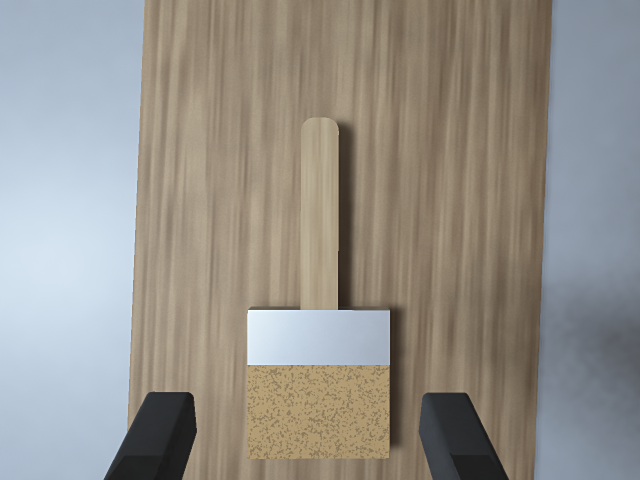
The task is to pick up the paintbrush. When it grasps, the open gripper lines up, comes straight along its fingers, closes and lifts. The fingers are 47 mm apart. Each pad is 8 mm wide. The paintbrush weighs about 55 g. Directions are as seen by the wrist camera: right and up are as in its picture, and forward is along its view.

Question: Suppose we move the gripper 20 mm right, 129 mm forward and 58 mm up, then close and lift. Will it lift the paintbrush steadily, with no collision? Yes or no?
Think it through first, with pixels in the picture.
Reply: Open fingertips: (308, 194) and (405, 195)
Their height above the table: 8 mm
Way in: a finger hits the paintbrush at (300, 206).
Answer: No
